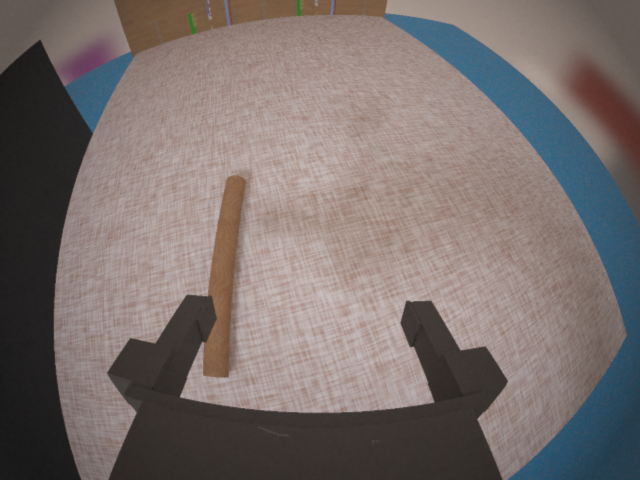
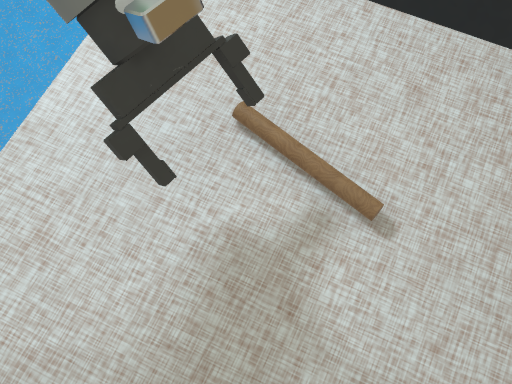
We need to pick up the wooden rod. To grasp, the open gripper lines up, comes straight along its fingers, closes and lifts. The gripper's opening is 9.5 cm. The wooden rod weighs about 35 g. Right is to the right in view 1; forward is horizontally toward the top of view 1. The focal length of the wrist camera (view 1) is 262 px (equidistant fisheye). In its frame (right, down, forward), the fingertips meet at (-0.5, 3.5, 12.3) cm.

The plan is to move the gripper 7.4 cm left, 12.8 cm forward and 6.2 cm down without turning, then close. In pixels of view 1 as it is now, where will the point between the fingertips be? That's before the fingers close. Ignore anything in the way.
(232, 183)

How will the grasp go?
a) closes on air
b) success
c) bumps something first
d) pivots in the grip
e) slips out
e

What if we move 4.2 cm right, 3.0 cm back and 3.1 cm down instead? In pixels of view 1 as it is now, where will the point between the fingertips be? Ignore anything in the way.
(379, 370)

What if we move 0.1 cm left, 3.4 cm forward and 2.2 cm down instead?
(307, 264)
